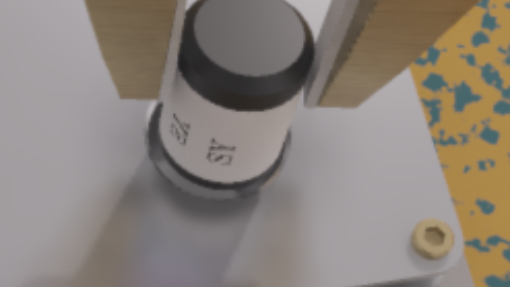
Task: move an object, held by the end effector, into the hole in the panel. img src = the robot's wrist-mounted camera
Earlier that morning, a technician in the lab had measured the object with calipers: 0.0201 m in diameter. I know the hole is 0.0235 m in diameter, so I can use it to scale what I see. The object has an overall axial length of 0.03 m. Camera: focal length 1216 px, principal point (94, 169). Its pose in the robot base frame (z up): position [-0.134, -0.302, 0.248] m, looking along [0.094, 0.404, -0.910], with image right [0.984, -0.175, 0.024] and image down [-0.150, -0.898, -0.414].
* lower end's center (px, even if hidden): (217, 144)
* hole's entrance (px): (217, 133)
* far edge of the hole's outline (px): (232, 75)
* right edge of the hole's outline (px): (285, 150)
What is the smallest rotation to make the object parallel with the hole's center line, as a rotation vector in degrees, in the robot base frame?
[7, -4, 0]
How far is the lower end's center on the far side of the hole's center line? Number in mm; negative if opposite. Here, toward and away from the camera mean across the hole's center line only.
-3.5
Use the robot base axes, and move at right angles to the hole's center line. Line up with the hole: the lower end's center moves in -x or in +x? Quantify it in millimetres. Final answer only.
+x, 1.1 mm
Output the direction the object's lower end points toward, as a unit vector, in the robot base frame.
[-0.07, -0.12, -0.99]
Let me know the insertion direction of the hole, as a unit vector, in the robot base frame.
[0.00, 0.00, -1.00]
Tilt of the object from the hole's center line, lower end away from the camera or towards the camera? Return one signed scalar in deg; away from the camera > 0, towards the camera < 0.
-8
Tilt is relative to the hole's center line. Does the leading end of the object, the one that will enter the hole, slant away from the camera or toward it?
toward
